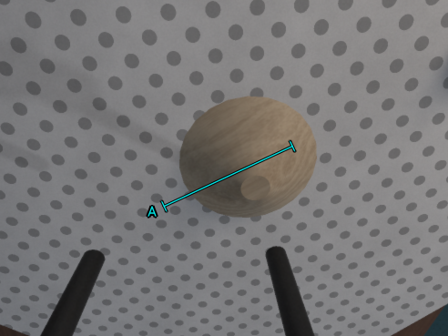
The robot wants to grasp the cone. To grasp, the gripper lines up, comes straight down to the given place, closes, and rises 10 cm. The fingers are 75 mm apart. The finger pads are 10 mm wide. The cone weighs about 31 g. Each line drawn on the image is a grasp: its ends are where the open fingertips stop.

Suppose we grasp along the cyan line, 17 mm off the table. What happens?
It slips out of the fingers as they lift.
